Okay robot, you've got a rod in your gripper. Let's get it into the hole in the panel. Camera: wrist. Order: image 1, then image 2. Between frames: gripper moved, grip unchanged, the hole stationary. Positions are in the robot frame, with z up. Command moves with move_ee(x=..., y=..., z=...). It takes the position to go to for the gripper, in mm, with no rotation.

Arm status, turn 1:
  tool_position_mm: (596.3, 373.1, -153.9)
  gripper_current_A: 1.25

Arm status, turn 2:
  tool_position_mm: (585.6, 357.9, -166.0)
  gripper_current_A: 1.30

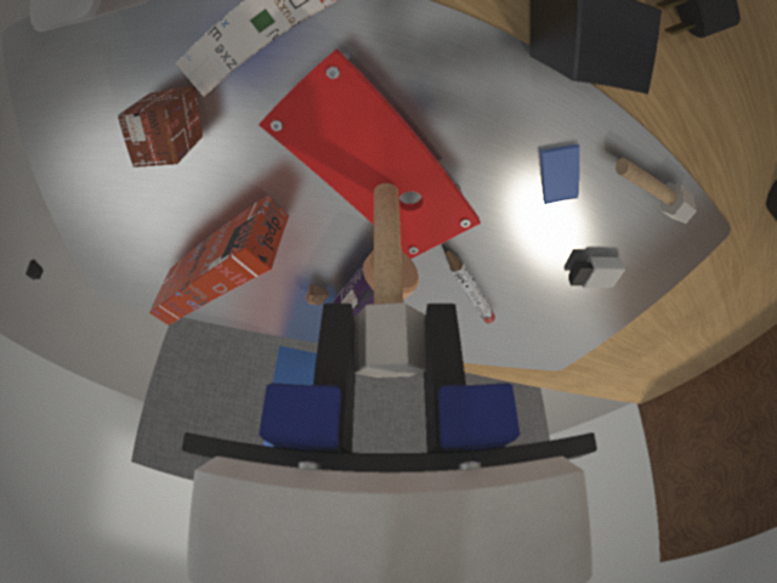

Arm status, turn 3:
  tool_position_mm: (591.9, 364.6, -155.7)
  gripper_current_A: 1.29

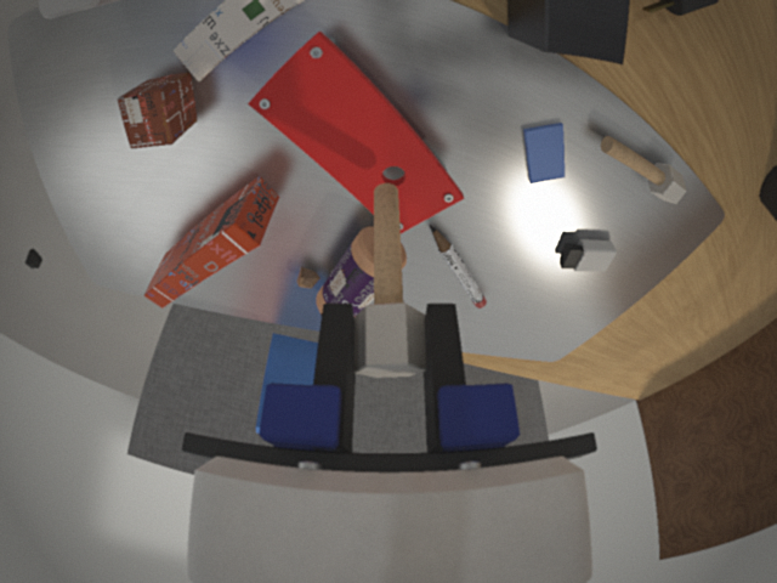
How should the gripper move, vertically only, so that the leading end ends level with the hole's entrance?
move_ee(x=591.9, y=364.6, z=-167.2)
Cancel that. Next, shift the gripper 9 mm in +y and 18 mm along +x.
move_ee(x=609.9, y=373.6, z=-155.7)
